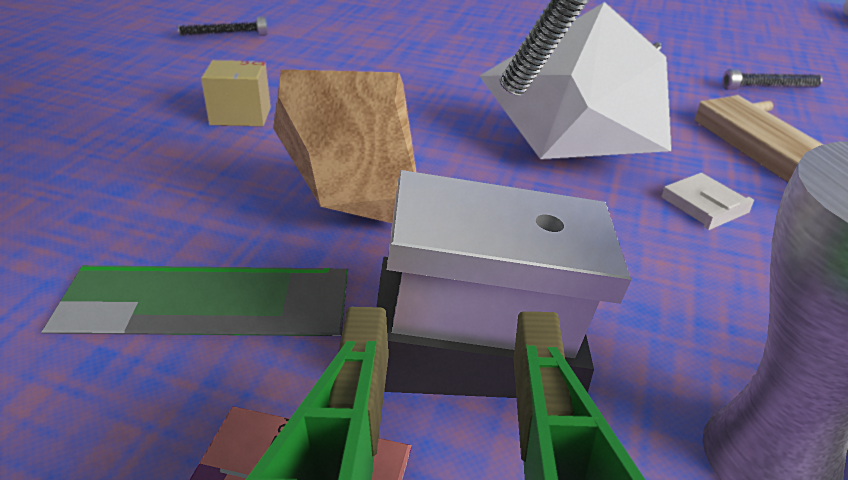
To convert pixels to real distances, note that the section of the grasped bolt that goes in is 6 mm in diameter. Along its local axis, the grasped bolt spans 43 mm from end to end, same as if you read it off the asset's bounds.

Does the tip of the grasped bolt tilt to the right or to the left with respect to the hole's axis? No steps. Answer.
Left
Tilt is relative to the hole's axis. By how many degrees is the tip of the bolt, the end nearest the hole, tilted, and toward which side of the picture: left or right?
18° to the left
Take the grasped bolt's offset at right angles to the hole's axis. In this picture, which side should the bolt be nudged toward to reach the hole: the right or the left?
It should be nudged toward the right.
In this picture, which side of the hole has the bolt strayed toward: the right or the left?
It has strayed toward the left.
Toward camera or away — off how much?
2.1 mm away from the camera.
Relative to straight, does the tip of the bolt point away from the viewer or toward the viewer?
away
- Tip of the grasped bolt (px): (511, 85)
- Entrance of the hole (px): (549, 223)
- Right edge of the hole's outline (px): (564, 227)
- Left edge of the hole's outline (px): (535, 219)
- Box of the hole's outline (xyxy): [535, 214, 564, 231]
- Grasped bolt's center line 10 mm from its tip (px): (537, 47)
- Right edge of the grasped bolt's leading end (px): (524, 93)
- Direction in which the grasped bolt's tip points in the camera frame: [-0.39, 0.56, 0.73]
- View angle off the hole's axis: 57°
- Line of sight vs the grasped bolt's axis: 58°
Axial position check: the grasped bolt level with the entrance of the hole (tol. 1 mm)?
No
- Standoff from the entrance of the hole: 27.3 mm
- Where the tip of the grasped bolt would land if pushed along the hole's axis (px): (482, 198)
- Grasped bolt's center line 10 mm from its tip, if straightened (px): (524, 37)
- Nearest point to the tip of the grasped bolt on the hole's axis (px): (588, 110)
